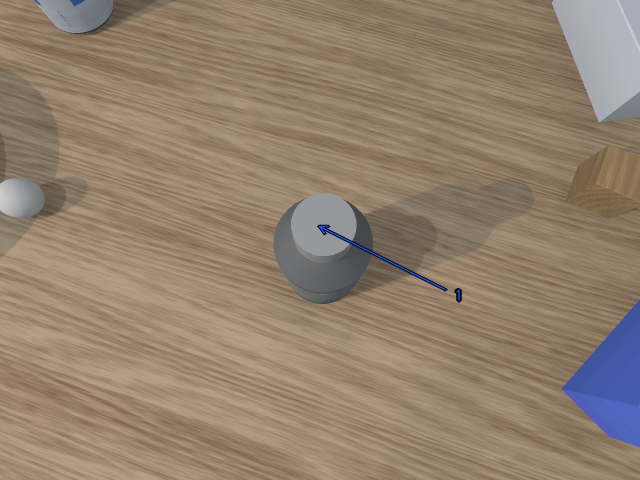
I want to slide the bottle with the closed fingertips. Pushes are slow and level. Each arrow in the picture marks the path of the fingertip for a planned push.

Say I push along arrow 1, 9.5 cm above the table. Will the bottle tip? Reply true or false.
true
